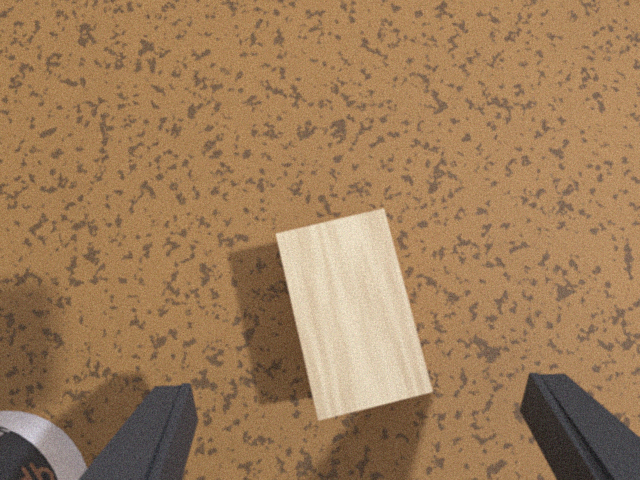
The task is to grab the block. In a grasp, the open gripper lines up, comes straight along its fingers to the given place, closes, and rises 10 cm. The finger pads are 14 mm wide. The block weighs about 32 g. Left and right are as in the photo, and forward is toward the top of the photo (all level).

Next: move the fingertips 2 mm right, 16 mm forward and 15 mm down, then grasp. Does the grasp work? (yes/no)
yes

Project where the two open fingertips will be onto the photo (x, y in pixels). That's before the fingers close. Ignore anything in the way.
[217, 332] and [502, 324]

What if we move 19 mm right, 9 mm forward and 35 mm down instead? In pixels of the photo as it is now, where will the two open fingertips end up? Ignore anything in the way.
[281, 350] and [530, 343]

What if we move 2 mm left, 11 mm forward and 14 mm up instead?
[172, 364] and [542, 353]

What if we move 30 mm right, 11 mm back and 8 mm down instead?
[312, 437] and [621, 428]

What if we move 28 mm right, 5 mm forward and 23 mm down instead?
[307, 368] and [577, 360]
